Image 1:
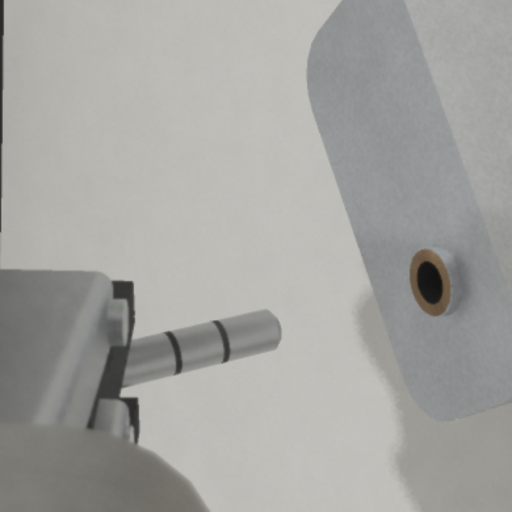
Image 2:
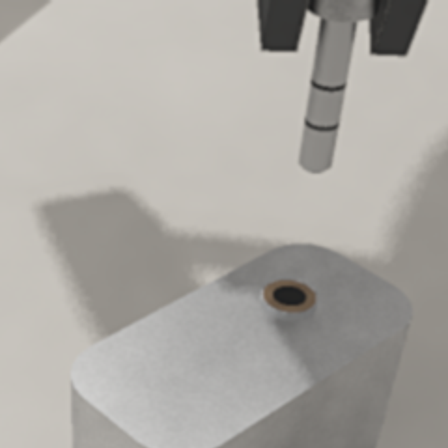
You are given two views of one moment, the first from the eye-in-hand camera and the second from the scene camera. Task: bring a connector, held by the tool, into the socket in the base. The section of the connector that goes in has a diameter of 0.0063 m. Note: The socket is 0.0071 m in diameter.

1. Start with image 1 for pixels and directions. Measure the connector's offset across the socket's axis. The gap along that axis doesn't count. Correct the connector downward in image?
No
